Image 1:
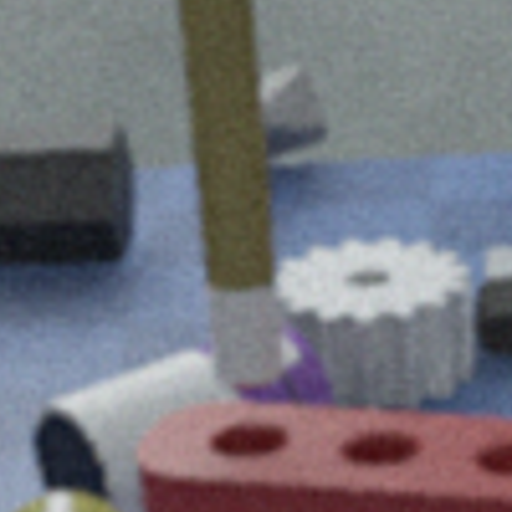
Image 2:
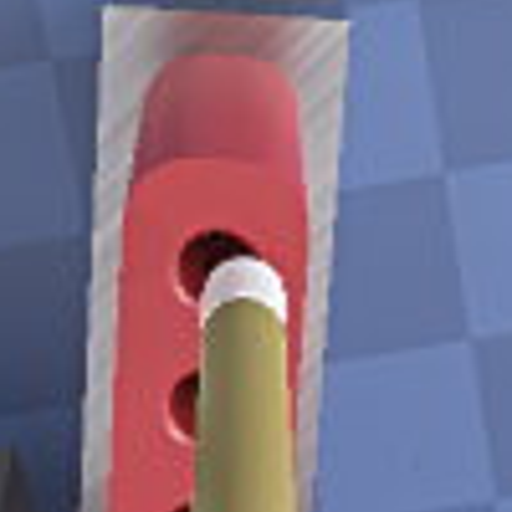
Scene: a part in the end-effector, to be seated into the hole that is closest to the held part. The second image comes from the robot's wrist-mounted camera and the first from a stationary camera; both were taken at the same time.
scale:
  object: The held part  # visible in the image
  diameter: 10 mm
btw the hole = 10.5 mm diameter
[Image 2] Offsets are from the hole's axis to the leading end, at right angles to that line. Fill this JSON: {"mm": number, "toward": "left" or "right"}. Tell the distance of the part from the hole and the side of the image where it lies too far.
{"mm": 3.5, "toward": "right"}
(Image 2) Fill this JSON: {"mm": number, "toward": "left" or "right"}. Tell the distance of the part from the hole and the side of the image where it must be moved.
{"mm": 3.5, "toward": "left"}
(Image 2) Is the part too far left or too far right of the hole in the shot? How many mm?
Right, 3.5 mm
